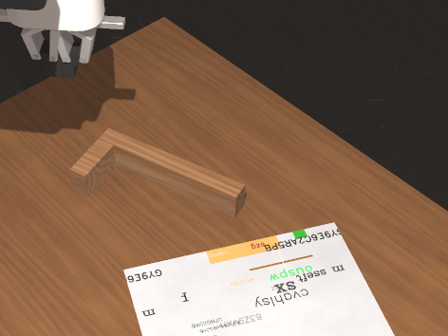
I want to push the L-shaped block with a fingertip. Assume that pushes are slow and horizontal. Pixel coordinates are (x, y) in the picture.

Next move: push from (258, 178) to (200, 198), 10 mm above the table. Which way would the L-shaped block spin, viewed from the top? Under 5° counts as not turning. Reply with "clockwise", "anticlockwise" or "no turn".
clockwise
